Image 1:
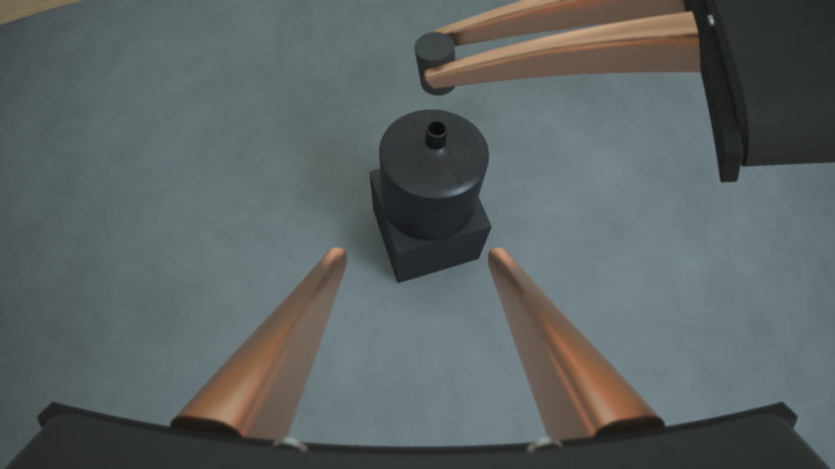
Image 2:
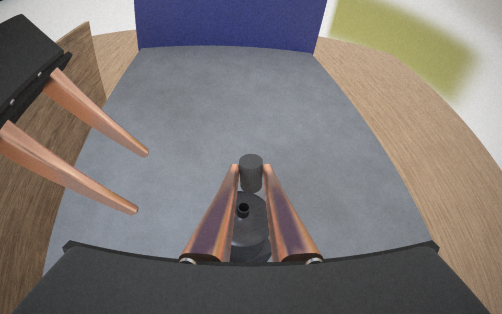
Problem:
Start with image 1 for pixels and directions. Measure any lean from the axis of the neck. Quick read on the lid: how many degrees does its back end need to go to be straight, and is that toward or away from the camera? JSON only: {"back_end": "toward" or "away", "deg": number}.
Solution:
{"back_end": "away", "deg": 7}
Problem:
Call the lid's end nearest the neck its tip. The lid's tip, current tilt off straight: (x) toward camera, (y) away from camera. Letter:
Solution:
y
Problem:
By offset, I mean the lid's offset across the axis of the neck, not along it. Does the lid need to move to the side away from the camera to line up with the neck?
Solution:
No
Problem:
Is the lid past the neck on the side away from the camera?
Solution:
Yes
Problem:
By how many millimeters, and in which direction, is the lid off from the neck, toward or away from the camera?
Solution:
2.9 mm away from the camera
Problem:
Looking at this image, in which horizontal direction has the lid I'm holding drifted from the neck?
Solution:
To the left.
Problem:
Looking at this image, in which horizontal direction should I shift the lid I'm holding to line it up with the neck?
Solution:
To the right.
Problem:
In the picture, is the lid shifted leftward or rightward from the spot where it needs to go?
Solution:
It's shifted leftward.
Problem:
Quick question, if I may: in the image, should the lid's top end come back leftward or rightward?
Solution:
It should come back 8° rightward.
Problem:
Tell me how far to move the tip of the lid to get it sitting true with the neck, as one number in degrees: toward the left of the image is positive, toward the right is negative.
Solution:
8°
